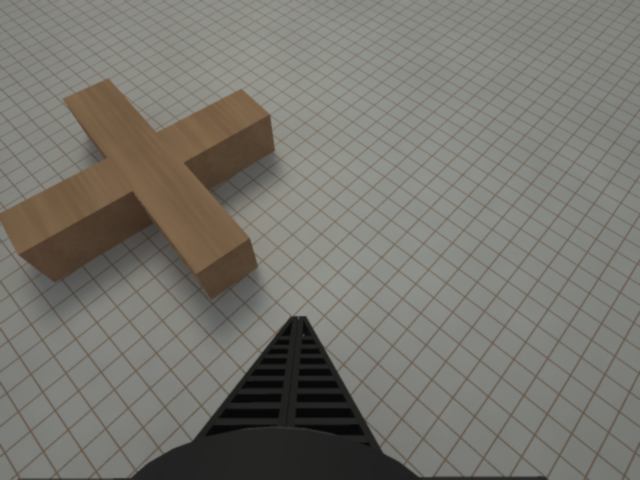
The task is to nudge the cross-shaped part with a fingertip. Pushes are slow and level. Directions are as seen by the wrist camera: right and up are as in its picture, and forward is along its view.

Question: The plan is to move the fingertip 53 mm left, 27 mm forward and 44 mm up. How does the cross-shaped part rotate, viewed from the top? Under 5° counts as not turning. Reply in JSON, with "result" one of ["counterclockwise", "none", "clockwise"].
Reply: {"result": "none"}

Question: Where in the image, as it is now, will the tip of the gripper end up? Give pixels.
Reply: (188, 215)

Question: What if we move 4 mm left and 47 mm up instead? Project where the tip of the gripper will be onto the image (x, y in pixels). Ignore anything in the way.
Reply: (288, 204)

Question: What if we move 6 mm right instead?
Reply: (314, 322)

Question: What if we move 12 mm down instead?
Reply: (298, 352)
